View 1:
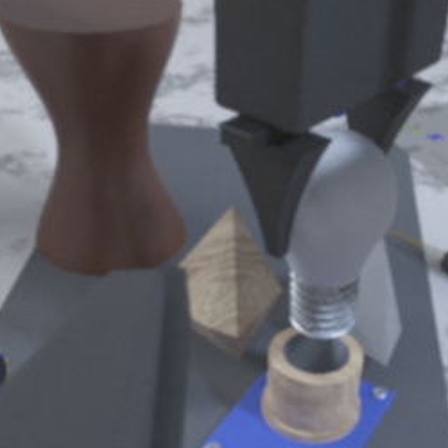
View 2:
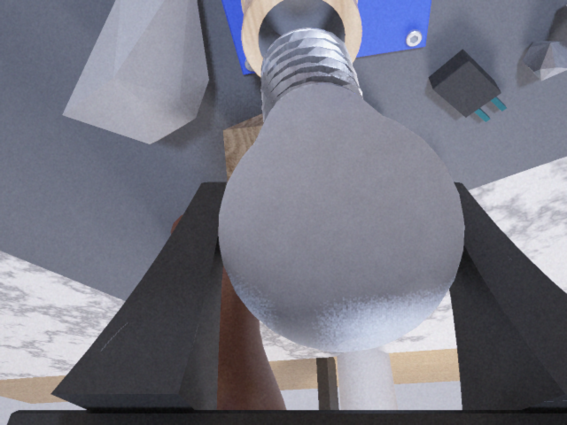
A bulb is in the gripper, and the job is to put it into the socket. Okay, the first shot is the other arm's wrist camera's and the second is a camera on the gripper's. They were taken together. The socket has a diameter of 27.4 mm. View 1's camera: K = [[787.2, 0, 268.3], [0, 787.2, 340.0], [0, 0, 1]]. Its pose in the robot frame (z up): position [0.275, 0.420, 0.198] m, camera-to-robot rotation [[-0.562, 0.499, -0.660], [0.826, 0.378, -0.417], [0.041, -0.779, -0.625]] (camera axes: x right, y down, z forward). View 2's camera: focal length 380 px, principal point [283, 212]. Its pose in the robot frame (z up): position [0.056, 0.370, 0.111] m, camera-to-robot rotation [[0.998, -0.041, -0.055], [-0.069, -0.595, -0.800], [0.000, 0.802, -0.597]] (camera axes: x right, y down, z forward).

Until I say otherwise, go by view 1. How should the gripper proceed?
Tilt the bulb's tail end 2 degrees right and 4 degrees away from the camera, pivoting on its leading end. Shift the bulb 1 mm left and 1 mm away from the camera. Then slide it straight in.
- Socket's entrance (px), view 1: [316, 352]
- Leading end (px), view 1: [322, 318]
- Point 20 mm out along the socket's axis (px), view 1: [320, 312]
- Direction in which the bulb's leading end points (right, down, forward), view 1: [0.00, 0.74, 0.67]
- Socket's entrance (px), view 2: [301, 41]
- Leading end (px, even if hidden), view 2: [304, 69]
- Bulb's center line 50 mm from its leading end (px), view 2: [332, 209]
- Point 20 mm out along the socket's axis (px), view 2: [303, 79]
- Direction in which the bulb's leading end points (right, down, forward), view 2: [-0.08, -0.80, 0.60]
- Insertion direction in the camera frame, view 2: [0.00, -0.80, 0.60]
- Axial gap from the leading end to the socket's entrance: 18 mm
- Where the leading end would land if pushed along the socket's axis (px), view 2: [302, 36]
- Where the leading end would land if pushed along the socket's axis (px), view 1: [319, 354]
